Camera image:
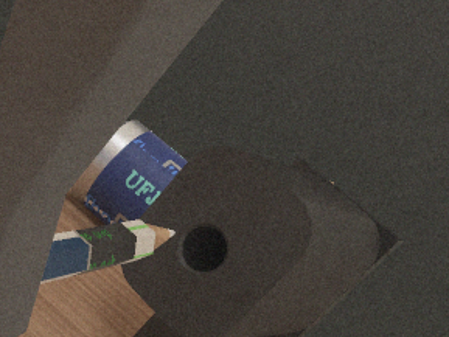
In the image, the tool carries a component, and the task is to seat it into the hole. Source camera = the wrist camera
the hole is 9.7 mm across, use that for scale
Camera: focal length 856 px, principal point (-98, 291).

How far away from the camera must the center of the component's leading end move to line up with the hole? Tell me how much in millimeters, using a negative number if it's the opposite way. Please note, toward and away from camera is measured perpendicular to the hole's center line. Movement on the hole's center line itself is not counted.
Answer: -2.9
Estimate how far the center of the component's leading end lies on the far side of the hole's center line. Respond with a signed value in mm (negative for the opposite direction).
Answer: 2.9
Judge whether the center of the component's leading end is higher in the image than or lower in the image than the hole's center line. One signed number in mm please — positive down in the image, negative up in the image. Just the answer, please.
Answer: -2.6
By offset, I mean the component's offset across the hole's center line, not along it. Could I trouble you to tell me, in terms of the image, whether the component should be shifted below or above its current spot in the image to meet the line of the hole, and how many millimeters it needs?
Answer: Below, 2.6 mm
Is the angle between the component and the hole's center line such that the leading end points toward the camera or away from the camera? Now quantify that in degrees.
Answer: 2° away
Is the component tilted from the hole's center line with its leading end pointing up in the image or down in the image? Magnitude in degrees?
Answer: 8° up
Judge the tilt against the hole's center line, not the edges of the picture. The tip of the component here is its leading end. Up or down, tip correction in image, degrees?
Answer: Down 8°
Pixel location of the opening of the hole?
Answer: (202, 249)
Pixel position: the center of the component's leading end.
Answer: (173, 232)
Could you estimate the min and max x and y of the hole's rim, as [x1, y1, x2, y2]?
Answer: [181, 226, 225, 271]
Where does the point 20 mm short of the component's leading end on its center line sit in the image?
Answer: (128, 242)
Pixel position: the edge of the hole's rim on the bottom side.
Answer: (199, 271)
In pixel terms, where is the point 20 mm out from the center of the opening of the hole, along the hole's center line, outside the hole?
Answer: (160, 244)
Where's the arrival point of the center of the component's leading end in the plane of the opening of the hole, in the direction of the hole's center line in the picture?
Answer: (191, 235)
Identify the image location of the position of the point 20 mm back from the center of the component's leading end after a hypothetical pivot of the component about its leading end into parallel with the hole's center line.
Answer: (126, 226)
